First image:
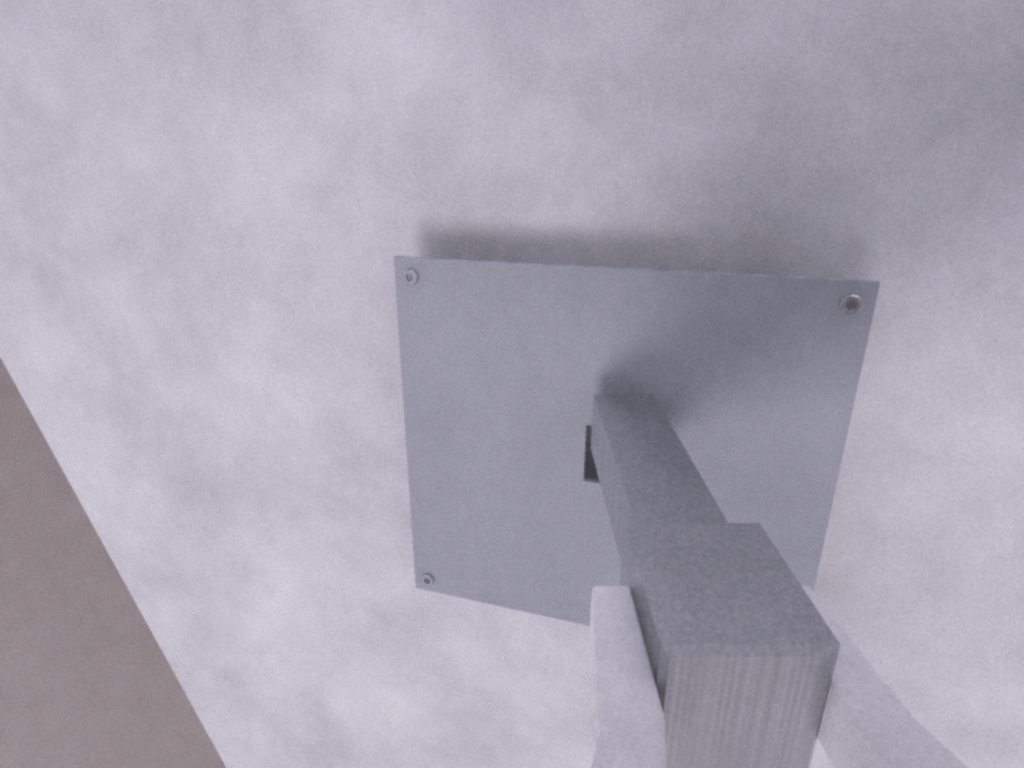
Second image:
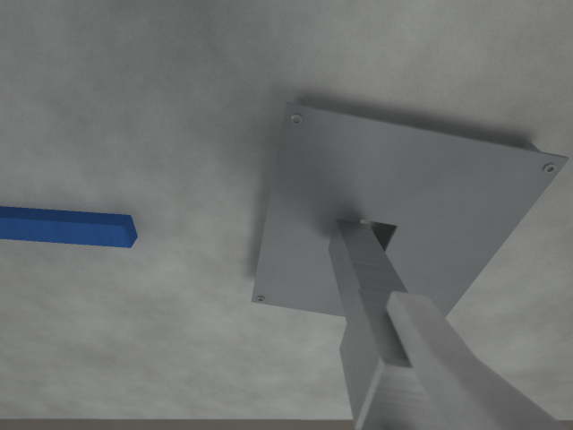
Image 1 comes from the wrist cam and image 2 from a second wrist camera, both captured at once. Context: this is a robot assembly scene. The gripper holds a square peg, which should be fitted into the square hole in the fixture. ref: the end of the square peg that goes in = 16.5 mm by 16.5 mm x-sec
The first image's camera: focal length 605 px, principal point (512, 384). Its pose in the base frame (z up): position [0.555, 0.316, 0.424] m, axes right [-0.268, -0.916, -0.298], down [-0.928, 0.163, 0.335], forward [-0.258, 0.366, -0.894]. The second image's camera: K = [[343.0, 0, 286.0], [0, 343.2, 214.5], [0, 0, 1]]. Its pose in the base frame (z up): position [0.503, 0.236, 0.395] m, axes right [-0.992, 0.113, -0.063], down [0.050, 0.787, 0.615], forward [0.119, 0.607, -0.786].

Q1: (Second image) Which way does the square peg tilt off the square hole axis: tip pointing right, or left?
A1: left

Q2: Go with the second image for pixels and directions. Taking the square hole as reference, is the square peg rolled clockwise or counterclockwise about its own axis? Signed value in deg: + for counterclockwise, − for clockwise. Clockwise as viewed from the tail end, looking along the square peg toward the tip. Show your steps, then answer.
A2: Across its tip, its midline runs from (331, 233) to (364, 238)
Matched to the square hole, that would run from (331, 233) to (364, 238)
So it's rolled about 0°
=> 0

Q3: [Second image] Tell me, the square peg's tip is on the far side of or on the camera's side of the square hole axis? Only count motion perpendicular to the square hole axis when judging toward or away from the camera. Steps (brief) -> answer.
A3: The second image: tip at (347, 236), square hole at (373, 236)
The first image: tip at (621, 420), square hole at (615, 457)
Let g be the gap along the axis, d the offset away from the second image's camera, and s the offset to the right in the second image
s ≈ -12.5 mm
In the second image it looks -2.4 mm out along the axis: 0.67 g + 0.74 d + 0.04 s = -2.4
In the first image it looks -1.7 mm across the axis (right is positive): -0.8 d + 0.59 s = -1.7
Solving: g = 5.0 mm, d = -7.1 mm
=> camera's side

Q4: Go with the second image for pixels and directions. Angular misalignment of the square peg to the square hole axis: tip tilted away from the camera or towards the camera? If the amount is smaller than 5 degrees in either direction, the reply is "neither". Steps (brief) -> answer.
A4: If it were straight, the square peg would be seen about 42° from end-on
It's seen about 27° from end-on
Its tail end leans 42 - 27 = 15° towards the camera, so its tip points away from the camera
=> away

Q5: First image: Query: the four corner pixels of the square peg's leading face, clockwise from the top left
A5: (593, 393), (653, 393), (648, 447), (590, 447)

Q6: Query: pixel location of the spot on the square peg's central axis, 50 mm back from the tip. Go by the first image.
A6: (662, 522)

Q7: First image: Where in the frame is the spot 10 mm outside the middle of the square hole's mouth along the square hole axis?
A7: (610, 473)

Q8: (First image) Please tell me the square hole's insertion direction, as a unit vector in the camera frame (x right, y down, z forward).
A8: [0.30, -0.33, 0.89]

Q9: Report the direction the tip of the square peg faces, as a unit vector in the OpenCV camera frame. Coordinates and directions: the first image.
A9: [0.00, -0.36, 0.93]

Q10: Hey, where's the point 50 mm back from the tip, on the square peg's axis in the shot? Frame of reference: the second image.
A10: (371, 294)

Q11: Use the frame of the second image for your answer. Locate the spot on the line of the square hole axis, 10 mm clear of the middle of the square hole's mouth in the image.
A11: (376, 250)

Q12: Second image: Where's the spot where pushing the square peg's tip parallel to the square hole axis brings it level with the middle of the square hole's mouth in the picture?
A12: (347, 229)

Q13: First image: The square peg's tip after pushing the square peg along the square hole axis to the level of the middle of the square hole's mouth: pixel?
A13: (623, 414)

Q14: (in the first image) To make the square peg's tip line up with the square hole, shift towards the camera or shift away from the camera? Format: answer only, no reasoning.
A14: away

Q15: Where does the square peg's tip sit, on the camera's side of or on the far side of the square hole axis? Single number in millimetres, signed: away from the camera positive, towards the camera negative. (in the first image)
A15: -14.2
